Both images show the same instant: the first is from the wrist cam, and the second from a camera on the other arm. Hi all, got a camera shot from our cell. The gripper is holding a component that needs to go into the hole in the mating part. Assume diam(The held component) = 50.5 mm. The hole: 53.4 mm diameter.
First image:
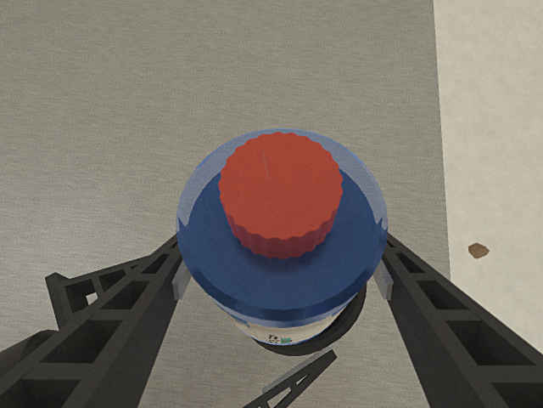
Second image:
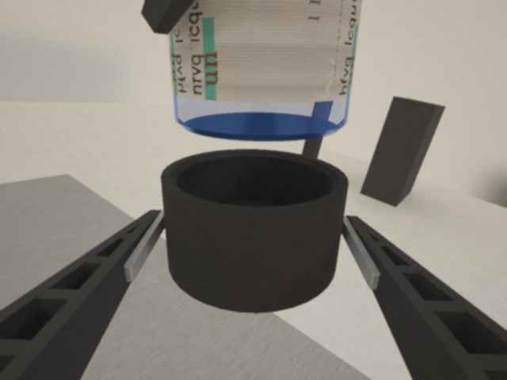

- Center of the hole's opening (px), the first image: (295, 275)
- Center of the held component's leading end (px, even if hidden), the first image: (281, 276)
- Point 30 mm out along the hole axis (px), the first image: (299, 254)
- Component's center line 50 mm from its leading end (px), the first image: (281, 226)
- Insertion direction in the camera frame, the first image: [0.02, 0.44, 0.90]
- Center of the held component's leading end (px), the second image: (260, 123)
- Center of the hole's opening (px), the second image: (254, 171)
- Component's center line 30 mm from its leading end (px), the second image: (262, 11)
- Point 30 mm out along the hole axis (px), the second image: (257, 81)
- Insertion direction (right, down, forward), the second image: [-0.03, 0.93, 0.37]
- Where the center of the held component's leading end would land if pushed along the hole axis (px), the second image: (258, 180)
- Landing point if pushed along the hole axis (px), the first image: (281, 287)
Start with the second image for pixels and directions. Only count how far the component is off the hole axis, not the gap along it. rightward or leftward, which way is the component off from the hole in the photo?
rightward
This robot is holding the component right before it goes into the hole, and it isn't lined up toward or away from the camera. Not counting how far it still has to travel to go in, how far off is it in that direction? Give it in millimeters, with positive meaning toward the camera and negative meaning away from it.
+8.1 mm
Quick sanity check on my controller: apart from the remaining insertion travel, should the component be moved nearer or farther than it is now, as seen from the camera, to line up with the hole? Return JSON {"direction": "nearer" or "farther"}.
{"direction": "farther"}
